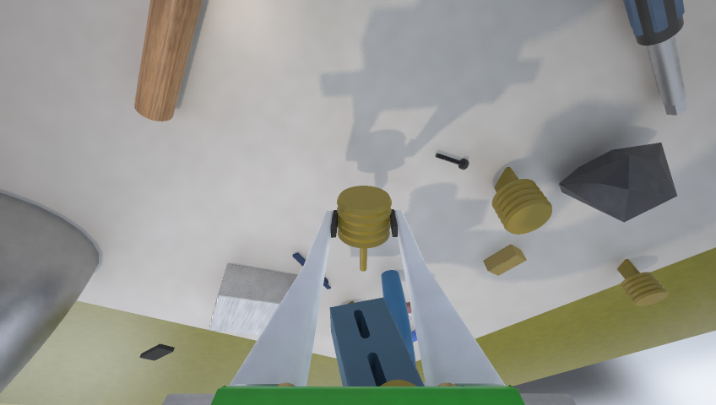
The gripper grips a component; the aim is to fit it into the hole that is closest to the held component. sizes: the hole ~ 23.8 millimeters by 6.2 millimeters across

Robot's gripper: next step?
Twist the component 15° anticlockwise, as seen from its rear end. Then guide it straight in.
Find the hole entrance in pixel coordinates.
[361, 323]
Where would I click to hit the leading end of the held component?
[363, 259]
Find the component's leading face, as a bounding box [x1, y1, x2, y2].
[359, 249, 366, 271]
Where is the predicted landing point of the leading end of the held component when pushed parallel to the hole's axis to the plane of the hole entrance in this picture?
[361, 324]
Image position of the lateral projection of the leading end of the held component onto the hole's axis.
[362, 259]
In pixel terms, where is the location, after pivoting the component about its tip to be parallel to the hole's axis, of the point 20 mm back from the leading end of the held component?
[363, 230]
